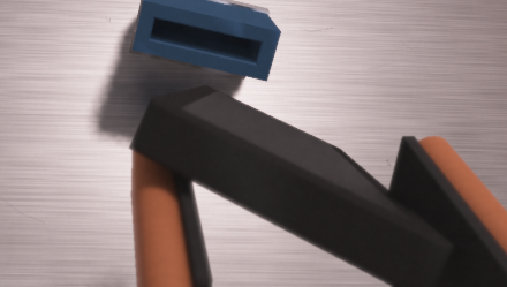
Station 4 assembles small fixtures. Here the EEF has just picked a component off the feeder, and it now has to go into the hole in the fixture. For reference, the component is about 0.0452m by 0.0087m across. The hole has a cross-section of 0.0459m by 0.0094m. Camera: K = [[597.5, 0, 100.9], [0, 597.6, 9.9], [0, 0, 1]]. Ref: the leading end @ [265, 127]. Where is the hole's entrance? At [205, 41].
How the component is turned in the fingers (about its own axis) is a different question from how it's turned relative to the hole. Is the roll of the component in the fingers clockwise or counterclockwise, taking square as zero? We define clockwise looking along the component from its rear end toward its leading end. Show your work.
Across its leading end, its midline runs from [202, 97] to [331, 159]
Square in the fingers, that would run from [196, 126] to [337, 129]
So it's rolled about 25° clockwise
Answer: Clockwise
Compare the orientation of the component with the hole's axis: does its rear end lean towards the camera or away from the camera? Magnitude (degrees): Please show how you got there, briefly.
Leading end at [265, 127]
50 mm back along its center line: [269, 145]
If it were straight, that would be at [298, 209]
The difference has a component of 63.2 px towards the camera
At about 3.88 px/mm, that's 63.2 / 3.88 = 16.3 mm
Its rear end leans asin(16.3 / 50) = 19° that way, so its leading end points away from the camera
Answer: Towards, 19°
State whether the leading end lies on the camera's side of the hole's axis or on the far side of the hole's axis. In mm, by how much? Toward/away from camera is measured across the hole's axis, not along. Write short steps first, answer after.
Leading end at [265, 127], hole at [205, 41]
Gap along the axis ≈ 63.2 mm
Pushed straight in, it lands at [241, 69]
Its miss has a component of 37.9 px away from the camera
Scale that way ≈ 2.28 px/mm
Offset = 37.9 / 2.28 = 16.6 mm
Answer: Far side, 16.6 mm
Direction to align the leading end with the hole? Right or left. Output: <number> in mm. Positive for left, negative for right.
10.7
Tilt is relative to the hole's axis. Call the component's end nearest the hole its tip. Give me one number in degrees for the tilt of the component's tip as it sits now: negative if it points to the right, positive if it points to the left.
-2°
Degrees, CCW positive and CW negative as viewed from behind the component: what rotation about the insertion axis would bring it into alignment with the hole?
10°
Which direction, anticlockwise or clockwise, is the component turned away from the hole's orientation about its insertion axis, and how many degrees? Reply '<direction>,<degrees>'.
clockwise,10
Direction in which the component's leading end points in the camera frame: [0.25, 0.10, 0.96]
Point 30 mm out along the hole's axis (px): [210, 61]
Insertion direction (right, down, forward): [0.11, -0.20, 0.97]
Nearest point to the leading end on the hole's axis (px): [217, 90]
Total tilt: 19°
